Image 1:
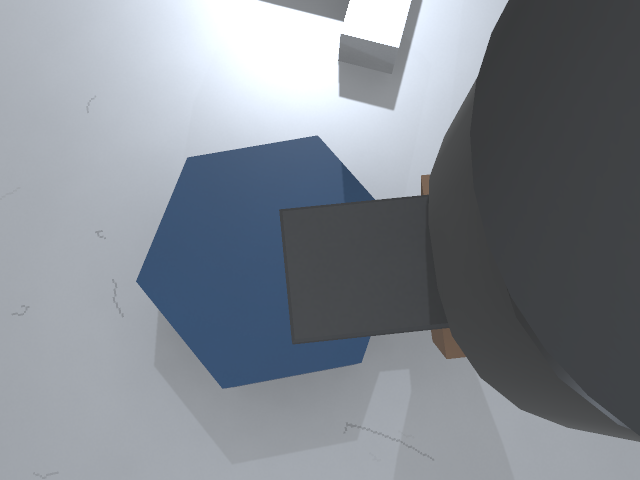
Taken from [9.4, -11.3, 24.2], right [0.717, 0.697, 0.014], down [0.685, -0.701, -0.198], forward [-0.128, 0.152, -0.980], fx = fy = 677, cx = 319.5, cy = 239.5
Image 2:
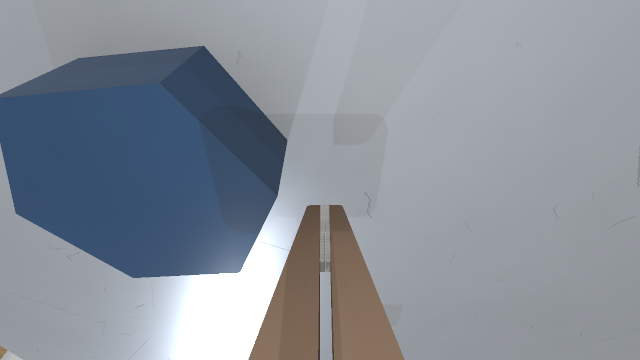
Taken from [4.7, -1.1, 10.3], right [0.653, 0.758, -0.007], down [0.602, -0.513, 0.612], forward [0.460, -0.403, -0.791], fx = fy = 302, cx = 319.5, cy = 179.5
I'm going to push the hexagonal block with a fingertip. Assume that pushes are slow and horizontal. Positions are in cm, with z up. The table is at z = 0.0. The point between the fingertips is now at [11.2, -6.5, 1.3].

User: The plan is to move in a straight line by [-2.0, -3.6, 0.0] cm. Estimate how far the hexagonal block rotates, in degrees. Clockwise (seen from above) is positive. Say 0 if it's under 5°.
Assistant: 23

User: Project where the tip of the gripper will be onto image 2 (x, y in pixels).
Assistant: [229, 223]

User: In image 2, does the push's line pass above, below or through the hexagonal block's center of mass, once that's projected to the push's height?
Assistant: Below it
